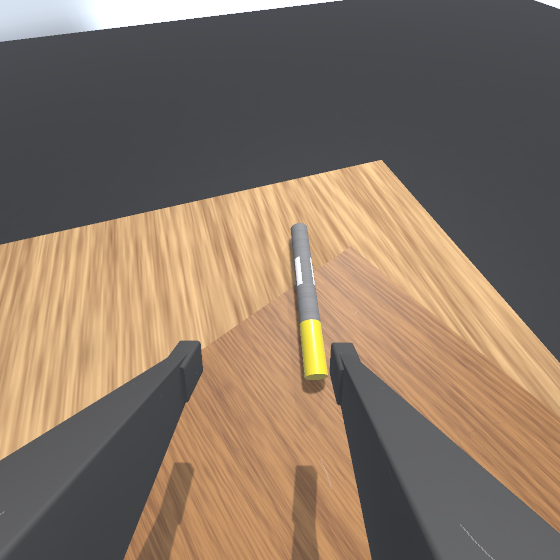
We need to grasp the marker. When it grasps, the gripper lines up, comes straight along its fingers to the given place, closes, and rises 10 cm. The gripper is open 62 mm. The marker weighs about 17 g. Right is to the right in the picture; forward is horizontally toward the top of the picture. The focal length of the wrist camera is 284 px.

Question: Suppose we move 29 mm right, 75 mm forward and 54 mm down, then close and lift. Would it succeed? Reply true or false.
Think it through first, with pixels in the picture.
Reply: Open fingertips: (270, 285) and (349, 286)
Their height above the table: 21 mm
Way in: clear.
The fingers overlap it by 2 mm from their tips.
They meet a corner or a slope.
That's too steep for friction to hold.
Answer: false

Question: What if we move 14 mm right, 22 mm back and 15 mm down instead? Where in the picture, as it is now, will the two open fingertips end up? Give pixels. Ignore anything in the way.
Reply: (230, 412) and (358, 414)

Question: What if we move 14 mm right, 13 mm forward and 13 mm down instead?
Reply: (237, 341) and (351, 343)

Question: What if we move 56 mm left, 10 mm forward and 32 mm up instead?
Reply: (52, 308) and (200, 309)

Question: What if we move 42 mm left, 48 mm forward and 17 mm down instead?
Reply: (153, 291) and (251, 292)
